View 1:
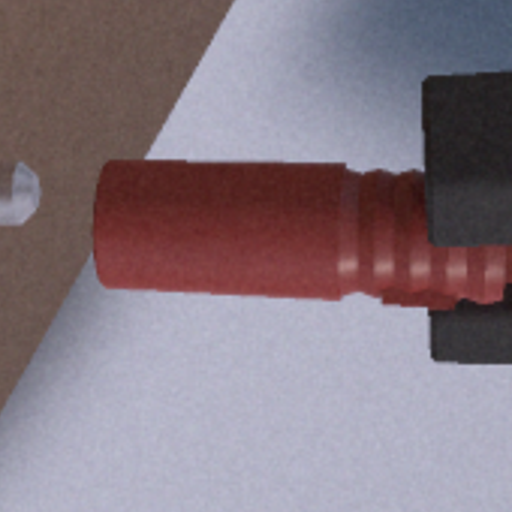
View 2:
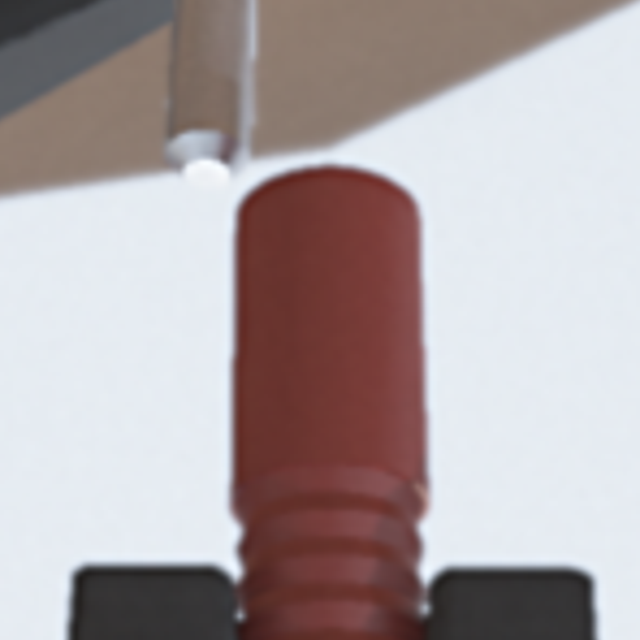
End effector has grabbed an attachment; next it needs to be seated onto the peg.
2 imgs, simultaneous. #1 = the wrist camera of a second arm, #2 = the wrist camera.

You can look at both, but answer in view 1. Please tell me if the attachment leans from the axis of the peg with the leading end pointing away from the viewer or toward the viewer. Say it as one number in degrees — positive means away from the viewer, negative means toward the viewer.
0
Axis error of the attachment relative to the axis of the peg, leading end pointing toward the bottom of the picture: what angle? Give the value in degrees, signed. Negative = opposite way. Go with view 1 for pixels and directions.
-1
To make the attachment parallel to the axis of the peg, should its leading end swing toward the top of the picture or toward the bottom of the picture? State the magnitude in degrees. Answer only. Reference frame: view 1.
1° down
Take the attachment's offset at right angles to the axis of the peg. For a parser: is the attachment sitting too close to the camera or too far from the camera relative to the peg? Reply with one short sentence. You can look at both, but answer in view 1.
It is too far from the camera.
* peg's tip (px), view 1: (35, 192)
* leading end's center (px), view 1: (106, 223)
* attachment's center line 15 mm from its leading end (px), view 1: (272, 229)
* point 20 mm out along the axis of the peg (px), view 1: (265, 192)
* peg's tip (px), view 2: (206, 174)
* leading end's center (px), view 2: (327, 217)
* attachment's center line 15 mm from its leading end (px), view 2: (329, 421)
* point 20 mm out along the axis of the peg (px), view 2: (195, 436)
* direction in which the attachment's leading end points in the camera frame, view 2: [0.00, -0.91, 0.41]
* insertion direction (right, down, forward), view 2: [0.02, -0.90, 0.43]
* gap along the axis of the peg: 4.8 mm
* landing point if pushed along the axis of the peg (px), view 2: (328, 157)
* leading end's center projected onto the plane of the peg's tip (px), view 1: (56, 223)
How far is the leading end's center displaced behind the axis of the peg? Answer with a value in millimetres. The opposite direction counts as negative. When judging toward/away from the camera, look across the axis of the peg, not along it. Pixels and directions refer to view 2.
-2.2
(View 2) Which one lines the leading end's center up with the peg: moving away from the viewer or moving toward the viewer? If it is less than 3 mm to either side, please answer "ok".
ok
